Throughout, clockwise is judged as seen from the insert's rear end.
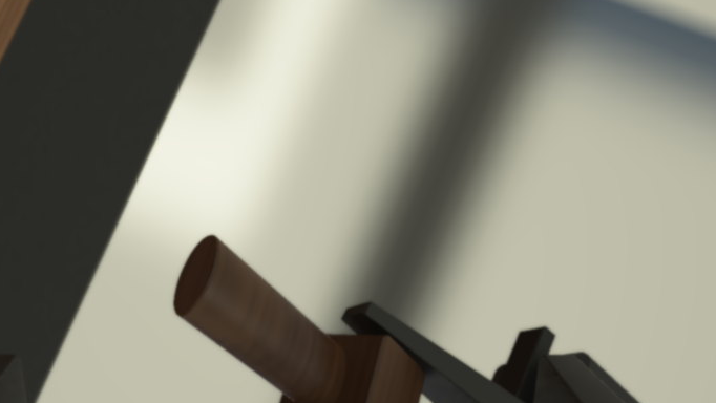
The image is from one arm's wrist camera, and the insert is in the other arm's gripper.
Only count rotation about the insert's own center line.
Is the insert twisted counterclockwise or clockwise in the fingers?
Clockwise
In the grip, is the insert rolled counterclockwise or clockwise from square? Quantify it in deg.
Clockwise, 6.4 degrees
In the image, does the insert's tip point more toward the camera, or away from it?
Toward
